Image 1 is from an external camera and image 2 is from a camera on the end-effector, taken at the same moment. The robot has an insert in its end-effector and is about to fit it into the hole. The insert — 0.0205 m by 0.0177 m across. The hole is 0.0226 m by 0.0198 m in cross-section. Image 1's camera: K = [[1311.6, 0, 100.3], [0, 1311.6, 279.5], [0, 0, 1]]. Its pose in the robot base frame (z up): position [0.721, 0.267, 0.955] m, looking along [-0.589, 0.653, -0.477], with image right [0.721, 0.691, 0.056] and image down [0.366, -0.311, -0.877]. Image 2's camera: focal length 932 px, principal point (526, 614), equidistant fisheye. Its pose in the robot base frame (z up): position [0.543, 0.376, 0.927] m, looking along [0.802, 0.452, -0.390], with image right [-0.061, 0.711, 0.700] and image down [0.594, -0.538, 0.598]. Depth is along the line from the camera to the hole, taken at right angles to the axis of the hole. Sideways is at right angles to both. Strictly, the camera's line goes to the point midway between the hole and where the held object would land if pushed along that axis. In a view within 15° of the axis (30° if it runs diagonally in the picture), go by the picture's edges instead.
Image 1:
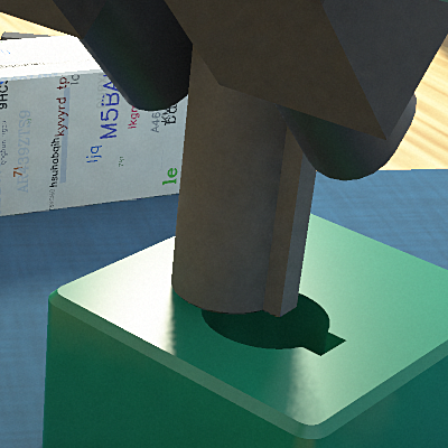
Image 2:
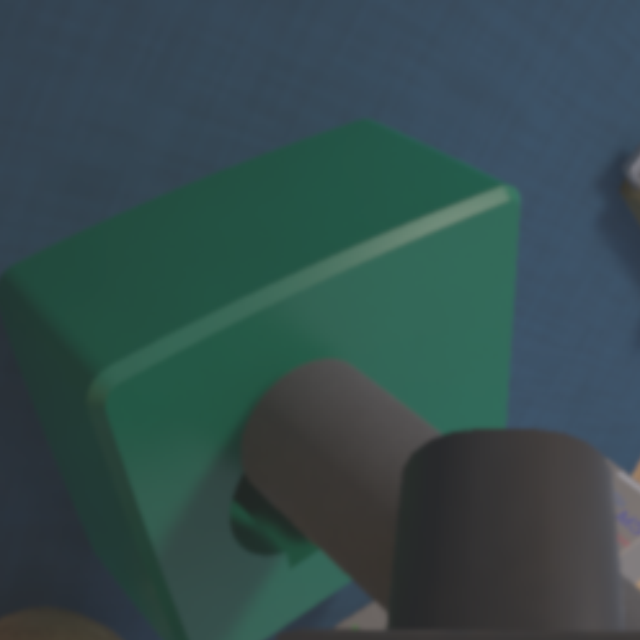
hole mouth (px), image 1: (265, 315)
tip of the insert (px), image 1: (226, 288)
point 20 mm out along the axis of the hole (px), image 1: (281, 197)
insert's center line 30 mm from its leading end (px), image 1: (246, 110)
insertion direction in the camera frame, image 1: [-0.06, 0.88, 0.48]
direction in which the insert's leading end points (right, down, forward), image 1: [-0.06, 0.88, 0.48]
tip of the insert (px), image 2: (302, 425)
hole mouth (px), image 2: (298, 488)
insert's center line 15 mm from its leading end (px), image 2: (383, 494)
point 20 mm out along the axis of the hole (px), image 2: (402, 585)
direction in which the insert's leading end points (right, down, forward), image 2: [-0.70, -0.60, 0.39]
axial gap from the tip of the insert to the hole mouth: 0 mm
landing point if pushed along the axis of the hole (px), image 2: (302, 424)
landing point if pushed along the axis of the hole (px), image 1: (226, 289)
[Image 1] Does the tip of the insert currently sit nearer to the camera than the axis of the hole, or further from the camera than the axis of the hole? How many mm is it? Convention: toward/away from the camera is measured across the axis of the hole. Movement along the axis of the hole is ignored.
further, 7 mm
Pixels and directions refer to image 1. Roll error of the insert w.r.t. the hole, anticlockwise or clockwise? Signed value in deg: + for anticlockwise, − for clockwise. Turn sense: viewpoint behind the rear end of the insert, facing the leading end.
+3
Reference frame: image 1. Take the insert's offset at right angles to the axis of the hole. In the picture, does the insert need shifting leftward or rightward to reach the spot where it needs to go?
It needs shifting rightward.
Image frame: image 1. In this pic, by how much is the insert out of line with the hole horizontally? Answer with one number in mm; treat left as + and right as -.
+7 mm
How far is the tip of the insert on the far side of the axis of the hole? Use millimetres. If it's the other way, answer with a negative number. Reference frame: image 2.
-7
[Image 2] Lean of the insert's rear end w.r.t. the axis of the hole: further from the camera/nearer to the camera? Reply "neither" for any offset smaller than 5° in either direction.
neither
